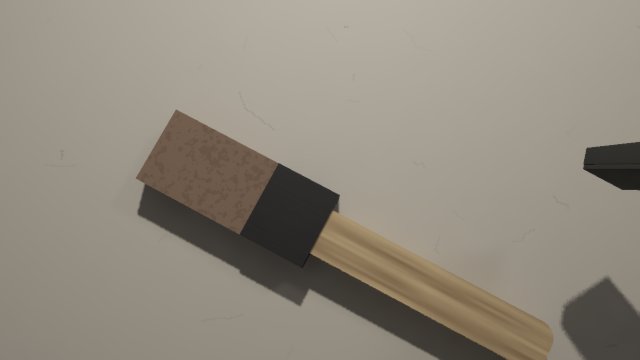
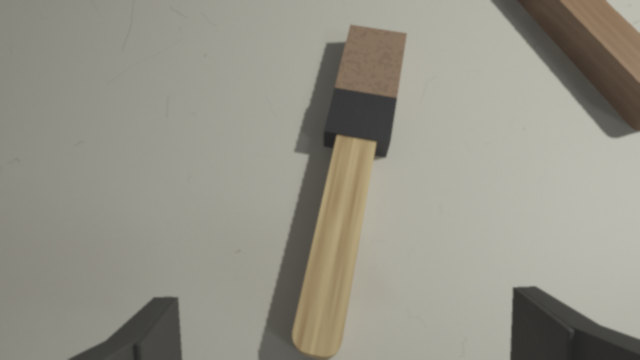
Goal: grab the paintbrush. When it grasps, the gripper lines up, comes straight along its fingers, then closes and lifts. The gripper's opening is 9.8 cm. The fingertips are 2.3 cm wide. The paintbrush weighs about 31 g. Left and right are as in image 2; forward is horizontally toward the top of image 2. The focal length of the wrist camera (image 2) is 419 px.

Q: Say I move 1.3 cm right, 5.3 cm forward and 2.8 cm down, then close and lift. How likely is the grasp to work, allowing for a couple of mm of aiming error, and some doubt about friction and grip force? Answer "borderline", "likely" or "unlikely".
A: likely

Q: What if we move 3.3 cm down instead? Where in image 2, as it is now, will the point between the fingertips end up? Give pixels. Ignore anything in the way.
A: (341, 343)

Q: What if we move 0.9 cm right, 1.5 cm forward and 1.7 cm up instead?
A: (381, 263)
